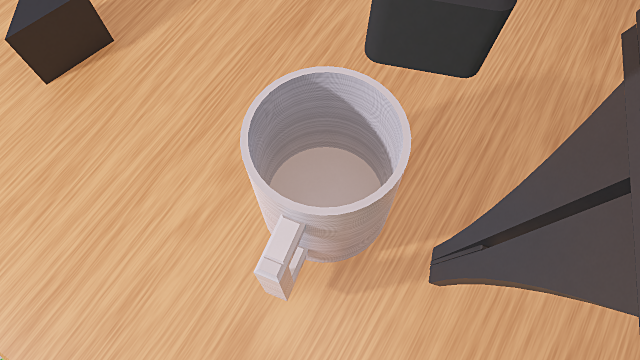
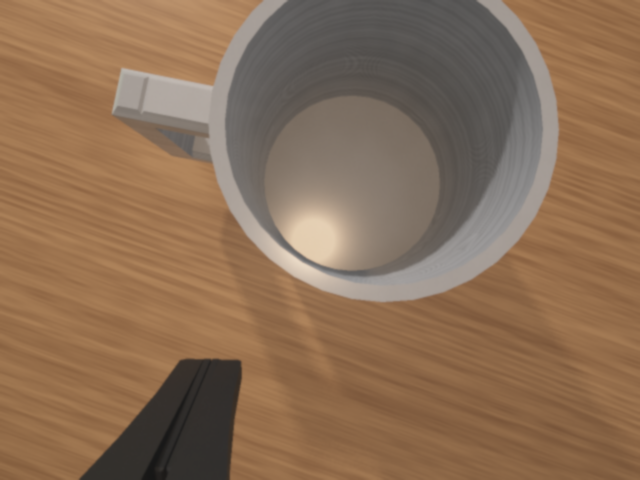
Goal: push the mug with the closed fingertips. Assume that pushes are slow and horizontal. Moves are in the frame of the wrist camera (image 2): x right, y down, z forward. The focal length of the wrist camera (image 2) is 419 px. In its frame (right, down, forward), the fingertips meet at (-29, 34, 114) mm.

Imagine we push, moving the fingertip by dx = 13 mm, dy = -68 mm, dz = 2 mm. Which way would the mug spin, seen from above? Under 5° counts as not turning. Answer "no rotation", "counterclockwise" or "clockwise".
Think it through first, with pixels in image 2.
The push goes from (212, 365) to (262, 117).
In image 2, it goes mostly up.
The center of mass is at (342, 164). Projected to the push's height, it's at (347, 149).
The push's line passes left of the center of mass.
Pushing up, left of the center of mass, turns it clockwise.
Answer: clockwise

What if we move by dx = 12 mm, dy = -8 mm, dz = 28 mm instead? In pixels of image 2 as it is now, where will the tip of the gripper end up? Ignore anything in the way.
(268, 316)

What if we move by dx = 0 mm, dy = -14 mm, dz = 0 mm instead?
(212, 314)

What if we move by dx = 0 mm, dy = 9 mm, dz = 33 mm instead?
(236, 361)

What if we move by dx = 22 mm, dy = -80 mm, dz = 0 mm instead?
(294, 72)

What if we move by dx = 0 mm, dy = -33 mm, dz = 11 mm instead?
(221, 244)

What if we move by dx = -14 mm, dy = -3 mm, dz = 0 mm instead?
(162, 353)
